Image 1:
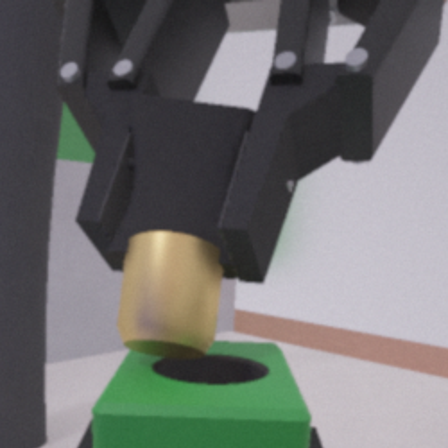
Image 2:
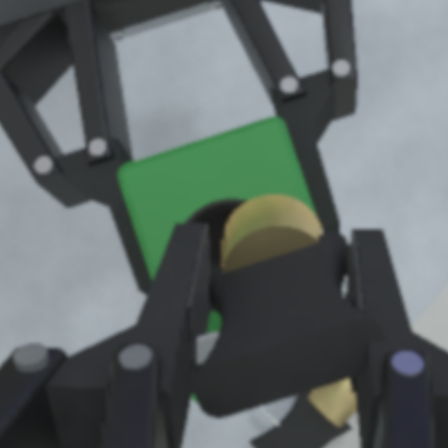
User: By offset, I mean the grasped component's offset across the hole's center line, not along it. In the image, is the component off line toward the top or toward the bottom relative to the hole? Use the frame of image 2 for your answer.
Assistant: Toward the top

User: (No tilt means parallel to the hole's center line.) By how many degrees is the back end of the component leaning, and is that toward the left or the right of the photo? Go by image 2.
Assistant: 4°, toward the right.

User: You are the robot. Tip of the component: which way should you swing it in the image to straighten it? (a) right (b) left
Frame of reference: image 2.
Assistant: a

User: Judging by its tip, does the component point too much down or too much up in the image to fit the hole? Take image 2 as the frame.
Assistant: up

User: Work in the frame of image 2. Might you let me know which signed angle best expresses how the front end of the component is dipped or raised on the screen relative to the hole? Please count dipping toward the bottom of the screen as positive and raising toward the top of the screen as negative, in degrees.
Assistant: -25°

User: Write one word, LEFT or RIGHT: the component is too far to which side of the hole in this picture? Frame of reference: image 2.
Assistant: RIGHT
